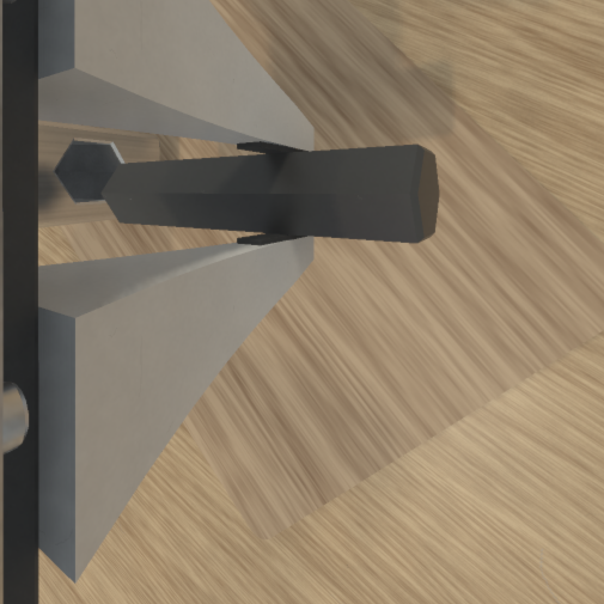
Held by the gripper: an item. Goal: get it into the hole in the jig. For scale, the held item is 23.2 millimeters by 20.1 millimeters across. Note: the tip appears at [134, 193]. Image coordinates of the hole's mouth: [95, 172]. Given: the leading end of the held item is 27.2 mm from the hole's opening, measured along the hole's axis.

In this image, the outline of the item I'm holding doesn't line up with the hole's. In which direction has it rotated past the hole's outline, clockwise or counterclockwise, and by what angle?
Clockwise, 3°.
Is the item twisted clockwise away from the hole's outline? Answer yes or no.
Yes
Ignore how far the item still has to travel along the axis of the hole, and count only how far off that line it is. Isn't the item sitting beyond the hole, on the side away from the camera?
No
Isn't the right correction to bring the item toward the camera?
No
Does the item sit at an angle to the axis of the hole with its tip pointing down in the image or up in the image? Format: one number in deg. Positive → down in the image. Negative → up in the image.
2
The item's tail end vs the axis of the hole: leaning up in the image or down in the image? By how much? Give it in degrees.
up, 2°
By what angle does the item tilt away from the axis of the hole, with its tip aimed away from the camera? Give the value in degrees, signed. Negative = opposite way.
7
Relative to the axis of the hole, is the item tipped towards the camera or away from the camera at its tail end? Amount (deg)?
towards, 7°
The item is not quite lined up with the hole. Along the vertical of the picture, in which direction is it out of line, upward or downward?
Downward
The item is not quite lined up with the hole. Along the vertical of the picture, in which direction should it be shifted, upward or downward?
Upward
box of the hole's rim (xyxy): [58, 140, 126, 202]
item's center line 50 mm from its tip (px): [240, 193]
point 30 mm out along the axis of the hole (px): [151, 172]
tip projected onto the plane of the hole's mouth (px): [83, 191]
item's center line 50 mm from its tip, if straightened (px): [253, 198]
